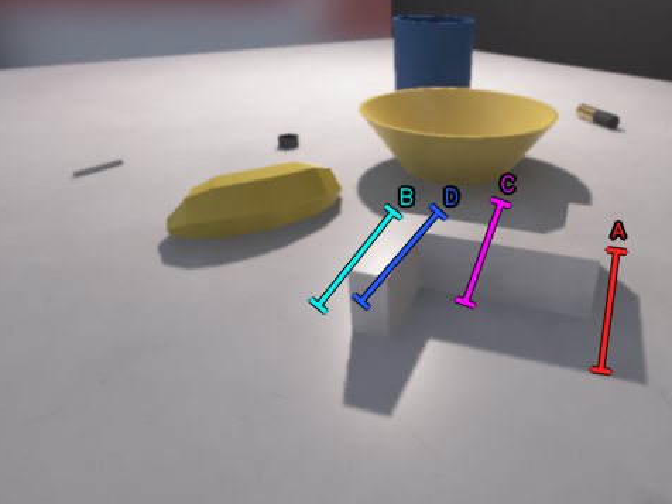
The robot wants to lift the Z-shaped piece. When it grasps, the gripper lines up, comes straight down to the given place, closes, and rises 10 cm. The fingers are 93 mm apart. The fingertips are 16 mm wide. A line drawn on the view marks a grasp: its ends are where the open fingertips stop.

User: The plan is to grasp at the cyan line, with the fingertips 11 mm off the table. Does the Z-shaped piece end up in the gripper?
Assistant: No
